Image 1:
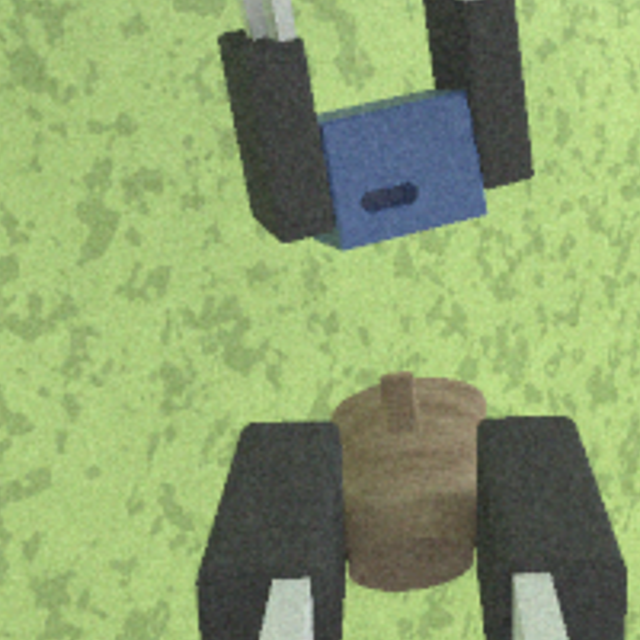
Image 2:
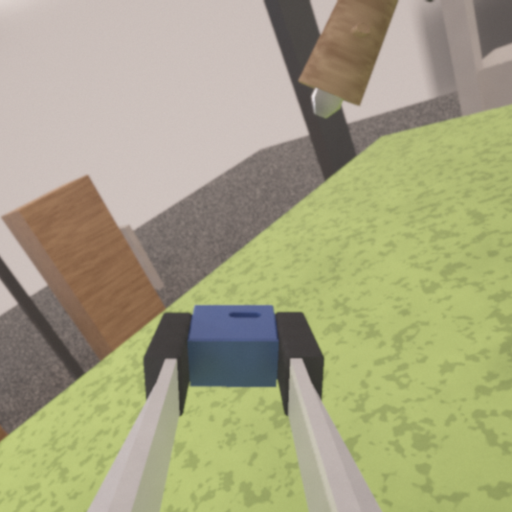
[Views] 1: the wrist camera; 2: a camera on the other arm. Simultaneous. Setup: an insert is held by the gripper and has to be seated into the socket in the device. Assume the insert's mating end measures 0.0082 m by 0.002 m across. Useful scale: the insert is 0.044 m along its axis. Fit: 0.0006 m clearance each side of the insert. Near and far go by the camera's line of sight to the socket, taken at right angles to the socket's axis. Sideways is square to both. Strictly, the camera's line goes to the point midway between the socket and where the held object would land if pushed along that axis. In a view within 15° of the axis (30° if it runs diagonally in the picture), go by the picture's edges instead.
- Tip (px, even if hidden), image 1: (407, 395)
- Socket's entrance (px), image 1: (389, 198)
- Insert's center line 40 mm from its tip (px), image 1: (411, 546)
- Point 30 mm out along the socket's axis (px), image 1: (466, 217)
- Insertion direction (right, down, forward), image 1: [-0.35, -0.17, 0.92]
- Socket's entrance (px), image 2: (245, 314)
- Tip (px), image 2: (320, 115)
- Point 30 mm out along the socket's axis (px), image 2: (245, 215)
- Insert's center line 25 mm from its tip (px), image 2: (364, 11)
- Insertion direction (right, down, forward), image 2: [0.01, 0.90, 0.45]
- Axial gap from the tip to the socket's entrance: 53 mm
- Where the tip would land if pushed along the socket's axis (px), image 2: (306, 292)
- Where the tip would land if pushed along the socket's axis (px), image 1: (285, 319)
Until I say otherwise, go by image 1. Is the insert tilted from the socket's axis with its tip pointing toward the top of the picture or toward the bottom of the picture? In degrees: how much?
Up, 13 degrees
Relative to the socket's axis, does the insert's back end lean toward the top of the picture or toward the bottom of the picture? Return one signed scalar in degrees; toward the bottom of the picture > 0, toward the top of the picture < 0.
13
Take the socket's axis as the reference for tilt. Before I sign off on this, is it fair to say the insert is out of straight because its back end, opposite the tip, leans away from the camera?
No
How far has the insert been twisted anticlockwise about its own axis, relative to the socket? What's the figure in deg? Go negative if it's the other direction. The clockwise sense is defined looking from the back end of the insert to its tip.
-2
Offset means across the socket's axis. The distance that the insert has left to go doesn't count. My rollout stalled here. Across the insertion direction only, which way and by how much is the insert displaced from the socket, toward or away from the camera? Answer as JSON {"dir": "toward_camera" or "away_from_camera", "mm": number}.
{"dir": "toward_camera", "mm": 8}
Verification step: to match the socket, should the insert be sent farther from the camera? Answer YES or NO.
YES
